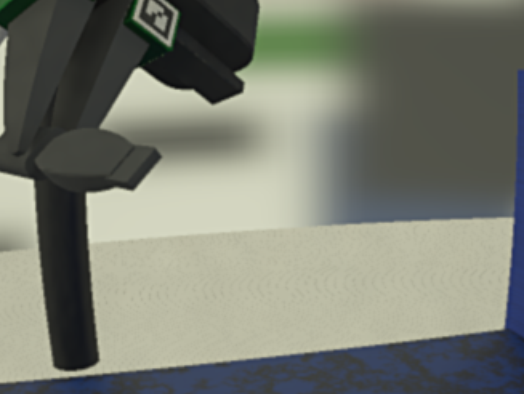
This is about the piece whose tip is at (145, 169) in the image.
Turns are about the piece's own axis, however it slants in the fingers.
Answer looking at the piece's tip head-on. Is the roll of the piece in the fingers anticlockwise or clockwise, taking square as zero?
clockwise
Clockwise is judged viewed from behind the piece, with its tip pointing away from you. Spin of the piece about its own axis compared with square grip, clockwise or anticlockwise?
anticlockwise
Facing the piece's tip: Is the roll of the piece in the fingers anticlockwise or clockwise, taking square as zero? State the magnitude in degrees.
clockwise, 16.8°
